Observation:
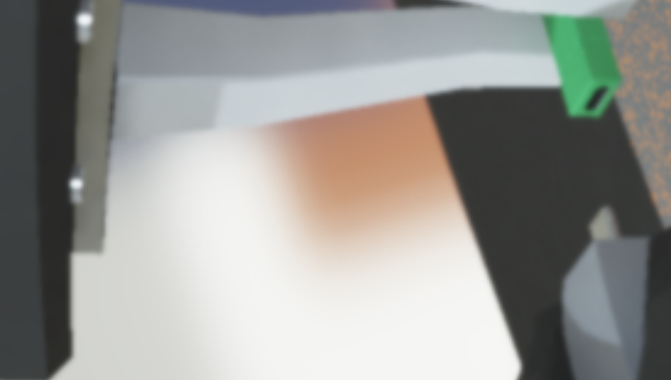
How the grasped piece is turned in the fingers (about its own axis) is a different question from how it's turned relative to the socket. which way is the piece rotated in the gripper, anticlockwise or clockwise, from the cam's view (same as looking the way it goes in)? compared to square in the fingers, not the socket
anticlockwise
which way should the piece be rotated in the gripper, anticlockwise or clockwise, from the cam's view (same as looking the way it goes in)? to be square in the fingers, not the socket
clockwise
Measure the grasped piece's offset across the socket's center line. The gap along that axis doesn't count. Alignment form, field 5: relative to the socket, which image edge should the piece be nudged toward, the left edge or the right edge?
Right edge
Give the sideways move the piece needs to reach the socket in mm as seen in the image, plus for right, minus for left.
+4.3 mm
